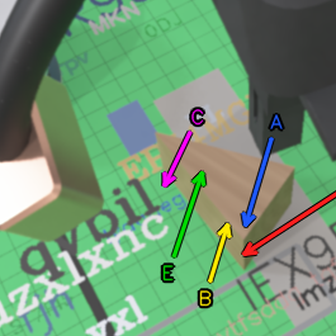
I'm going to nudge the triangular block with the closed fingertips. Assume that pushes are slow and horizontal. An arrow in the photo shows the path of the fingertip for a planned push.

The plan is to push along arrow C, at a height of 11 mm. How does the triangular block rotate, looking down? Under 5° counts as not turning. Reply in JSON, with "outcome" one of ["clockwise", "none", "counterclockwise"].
{"outcome": "counterclockwise"}
